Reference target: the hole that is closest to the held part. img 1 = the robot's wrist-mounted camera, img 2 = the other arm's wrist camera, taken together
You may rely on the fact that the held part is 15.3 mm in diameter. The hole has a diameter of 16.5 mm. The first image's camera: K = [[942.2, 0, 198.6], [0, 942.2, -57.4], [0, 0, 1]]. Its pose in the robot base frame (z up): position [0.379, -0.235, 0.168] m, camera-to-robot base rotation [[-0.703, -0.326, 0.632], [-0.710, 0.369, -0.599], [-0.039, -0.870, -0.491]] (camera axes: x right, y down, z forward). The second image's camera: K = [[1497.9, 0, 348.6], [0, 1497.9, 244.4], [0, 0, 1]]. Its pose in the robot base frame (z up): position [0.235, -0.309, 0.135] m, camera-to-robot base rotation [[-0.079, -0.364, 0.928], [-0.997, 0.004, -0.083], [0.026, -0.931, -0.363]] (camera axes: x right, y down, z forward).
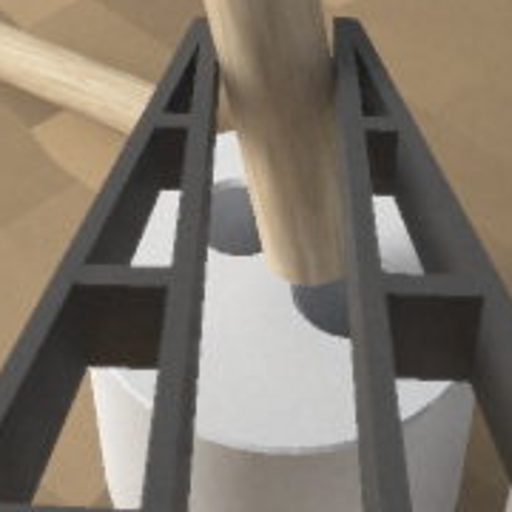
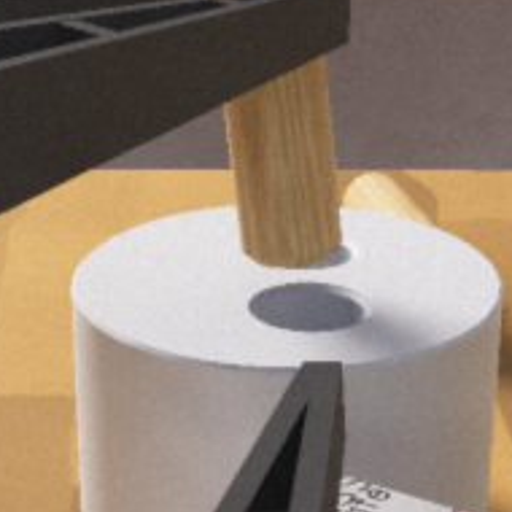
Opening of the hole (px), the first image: (349, 289)
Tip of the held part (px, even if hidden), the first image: (313, 255)
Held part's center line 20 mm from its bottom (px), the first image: (295, 160)
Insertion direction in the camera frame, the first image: [0.04, 0.87, 0.49]
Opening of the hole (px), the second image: (310, 306)
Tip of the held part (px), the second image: (293, 257)
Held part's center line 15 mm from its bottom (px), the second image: (282, 160)
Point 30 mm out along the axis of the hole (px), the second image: (313, 111)
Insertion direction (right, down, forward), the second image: [-0.03, 0.93, 0.36]
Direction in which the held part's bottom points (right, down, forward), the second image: [0.09, 0.96, 0.26]
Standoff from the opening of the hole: 5.6 mm
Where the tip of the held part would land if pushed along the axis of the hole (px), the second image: (292, 291)
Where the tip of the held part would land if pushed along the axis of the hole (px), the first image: (313, 279)
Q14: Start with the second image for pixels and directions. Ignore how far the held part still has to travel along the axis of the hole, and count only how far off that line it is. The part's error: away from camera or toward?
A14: Away from the camera.
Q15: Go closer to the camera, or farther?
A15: Closer.
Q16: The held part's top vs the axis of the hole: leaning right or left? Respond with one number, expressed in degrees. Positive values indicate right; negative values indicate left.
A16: -7
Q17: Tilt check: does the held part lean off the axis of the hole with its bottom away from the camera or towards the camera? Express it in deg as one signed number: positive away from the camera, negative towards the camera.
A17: -6
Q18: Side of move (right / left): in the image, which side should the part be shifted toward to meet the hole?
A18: Right
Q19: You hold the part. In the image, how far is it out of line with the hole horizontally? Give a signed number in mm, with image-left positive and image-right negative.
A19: +2.6 mm
